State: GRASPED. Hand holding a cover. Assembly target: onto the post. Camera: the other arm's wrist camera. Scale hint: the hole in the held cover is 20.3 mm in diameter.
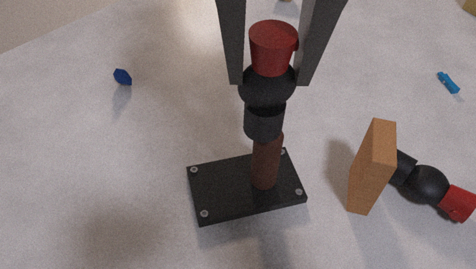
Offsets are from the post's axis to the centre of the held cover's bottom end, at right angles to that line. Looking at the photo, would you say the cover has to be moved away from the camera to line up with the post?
Yes

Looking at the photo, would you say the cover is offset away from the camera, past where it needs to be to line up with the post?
No

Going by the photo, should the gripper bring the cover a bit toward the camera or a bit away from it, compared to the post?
A bit away from the camera, 3.6 mm.

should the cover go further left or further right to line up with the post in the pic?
further right

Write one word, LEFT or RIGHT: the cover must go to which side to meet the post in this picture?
RIGHT
